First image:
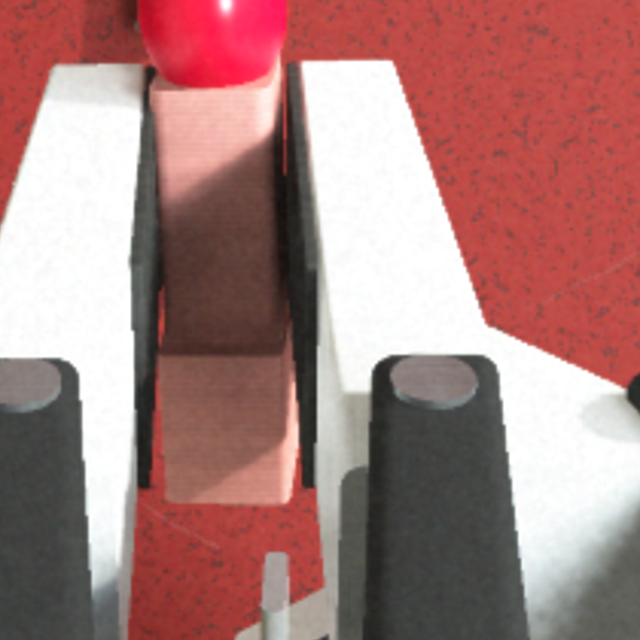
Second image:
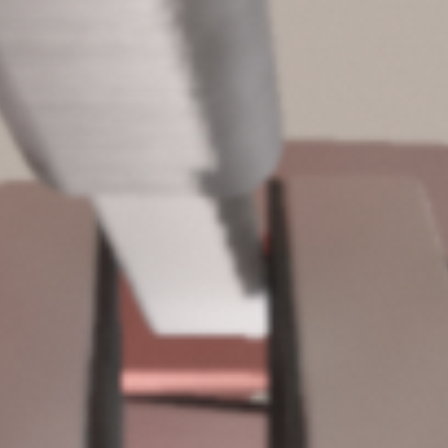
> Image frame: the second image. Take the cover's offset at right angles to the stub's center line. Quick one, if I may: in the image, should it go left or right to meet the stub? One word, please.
right

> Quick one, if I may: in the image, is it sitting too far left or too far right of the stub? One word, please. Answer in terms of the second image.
left

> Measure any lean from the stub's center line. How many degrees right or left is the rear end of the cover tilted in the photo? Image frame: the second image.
8.5° left.

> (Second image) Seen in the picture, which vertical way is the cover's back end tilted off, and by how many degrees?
Up, 3.3°

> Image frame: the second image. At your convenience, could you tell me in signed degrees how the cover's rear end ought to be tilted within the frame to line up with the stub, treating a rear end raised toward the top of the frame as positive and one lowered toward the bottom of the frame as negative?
-3.3°

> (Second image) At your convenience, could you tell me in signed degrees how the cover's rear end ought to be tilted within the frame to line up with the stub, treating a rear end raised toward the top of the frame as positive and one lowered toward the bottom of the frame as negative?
-3.3°

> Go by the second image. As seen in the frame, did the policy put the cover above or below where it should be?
Above

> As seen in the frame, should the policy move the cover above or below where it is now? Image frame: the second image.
Below
